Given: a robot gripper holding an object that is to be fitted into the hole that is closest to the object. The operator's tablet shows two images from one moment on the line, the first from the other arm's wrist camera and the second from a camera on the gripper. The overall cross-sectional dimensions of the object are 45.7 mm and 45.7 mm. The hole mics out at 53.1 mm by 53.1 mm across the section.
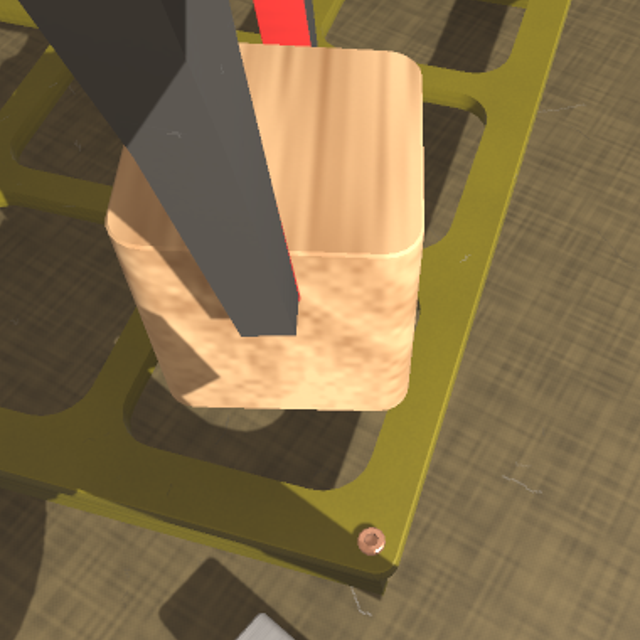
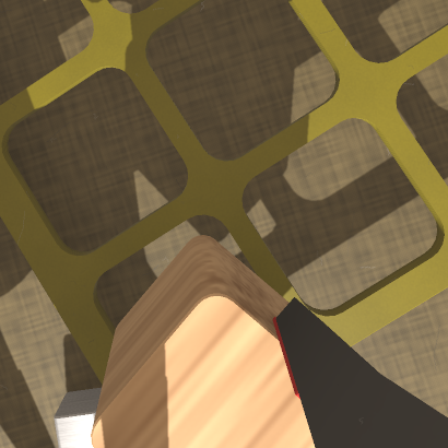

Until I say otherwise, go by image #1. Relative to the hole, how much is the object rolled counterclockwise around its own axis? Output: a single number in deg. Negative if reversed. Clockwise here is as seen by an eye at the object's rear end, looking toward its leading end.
+17
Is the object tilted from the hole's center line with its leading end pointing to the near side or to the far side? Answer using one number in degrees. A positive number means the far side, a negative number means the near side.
0
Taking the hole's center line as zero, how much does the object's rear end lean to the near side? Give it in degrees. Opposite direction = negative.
0
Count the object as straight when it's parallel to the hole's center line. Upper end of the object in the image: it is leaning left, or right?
right
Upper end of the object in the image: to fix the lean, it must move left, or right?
left
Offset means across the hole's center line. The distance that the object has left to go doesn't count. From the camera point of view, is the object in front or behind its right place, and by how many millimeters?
Behind, 2.2 mm
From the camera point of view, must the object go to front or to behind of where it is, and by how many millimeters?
To front, 2.2 mm
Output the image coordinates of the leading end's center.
(295, 311)
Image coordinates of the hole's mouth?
(276, 356)
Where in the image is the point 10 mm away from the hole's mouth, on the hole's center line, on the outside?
(267, 330)
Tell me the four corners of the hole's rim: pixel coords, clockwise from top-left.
(210, 235), (430, 285), (356, 501), (105, 435)
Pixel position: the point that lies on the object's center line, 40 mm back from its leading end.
(279, 165)
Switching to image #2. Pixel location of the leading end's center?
(208, 328)
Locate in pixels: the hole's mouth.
(188, 312)
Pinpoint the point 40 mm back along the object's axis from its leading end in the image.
(222, 412)
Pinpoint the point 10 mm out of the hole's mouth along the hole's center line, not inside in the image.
(187, 325)
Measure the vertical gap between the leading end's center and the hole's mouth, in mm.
10.5 mm
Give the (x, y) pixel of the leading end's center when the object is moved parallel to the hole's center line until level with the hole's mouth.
(208, 314)
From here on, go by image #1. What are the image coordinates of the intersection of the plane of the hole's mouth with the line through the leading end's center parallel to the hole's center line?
(303, 339)
